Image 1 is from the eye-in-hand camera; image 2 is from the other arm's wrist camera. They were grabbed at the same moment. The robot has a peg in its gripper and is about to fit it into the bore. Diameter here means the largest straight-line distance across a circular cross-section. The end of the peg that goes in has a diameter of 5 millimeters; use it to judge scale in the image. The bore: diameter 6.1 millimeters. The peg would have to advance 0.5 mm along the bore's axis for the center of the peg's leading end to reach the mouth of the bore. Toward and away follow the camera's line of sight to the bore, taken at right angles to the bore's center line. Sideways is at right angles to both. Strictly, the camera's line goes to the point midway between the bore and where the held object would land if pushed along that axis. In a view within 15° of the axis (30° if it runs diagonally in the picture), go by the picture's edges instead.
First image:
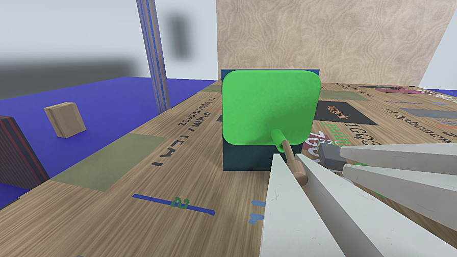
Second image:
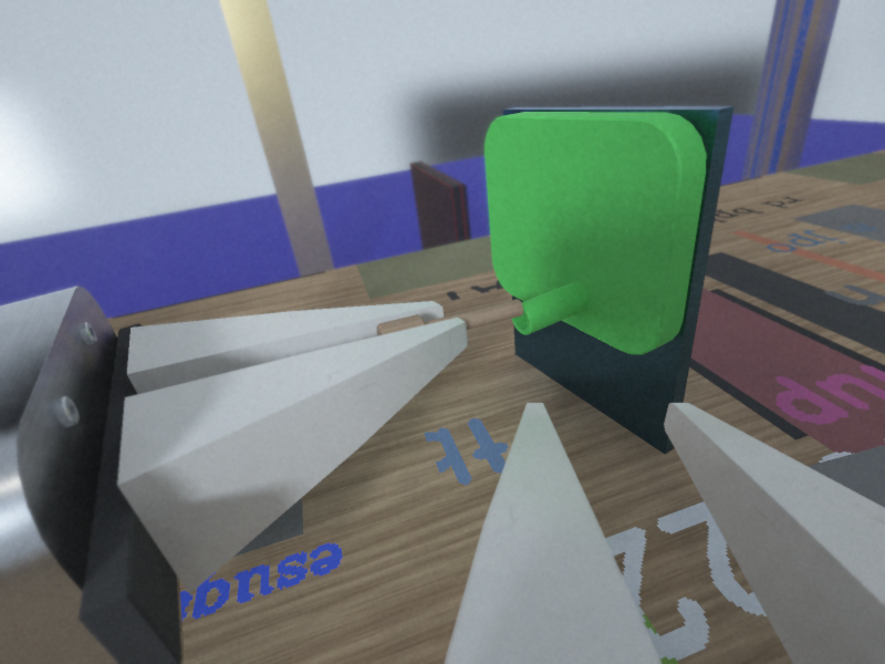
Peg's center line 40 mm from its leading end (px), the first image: [297, 178]
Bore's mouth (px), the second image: [520, 320]
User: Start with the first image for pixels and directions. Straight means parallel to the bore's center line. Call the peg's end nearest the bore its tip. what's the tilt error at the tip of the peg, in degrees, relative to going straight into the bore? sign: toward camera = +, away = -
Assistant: -7°
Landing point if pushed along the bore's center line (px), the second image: [520, 307]
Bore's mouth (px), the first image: [283, 147]
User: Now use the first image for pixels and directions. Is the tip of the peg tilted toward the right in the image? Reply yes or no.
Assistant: yes
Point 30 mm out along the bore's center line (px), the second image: [432, 356]
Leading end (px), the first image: [285, 142]
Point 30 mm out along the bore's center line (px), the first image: [299, 174]
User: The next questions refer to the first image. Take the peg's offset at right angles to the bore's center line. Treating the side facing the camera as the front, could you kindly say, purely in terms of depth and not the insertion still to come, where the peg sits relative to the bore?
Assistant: In front of it
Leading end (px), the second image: [518, 307]
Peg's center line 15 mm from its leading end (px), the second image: [471, 319]
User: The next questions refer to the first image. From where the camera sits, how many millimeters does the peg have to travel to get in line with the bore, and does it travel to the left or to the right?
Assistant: 2.7 mm, to the left
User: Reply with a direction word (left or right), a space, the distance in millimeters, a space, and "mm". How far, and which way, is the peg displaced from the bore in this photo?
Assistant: right 2.7 mm
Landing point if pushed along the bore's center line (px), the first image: [285, 142]
